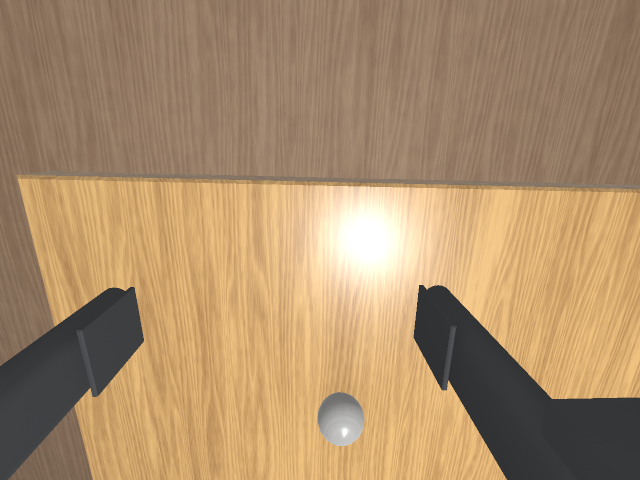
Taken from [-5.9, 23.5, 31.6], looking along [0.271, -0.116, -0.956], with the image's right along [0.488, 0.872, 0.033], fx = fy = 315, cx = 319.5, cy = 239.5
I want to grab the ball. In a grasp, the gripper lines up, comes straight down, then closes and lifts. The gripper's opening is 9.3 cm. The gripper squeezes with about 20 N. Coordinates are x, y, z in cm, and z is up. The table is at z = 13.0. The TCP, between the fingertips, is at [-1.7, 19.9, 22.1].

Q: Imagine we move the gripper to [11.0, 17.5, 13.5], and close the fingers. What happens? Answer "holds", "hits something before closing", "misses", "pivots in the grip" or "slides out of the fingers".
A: holds

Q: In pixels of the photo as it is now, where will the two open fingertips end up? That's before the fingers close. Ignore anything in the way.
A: [289, 402] and [418, 400]

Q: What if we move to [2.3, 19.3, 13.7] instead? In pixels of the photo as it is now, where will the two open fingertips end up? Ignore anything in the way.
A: [242, 296] and [390, 295]

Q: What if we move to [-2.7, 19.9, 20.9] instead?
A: [138, 274] and [393, 272]
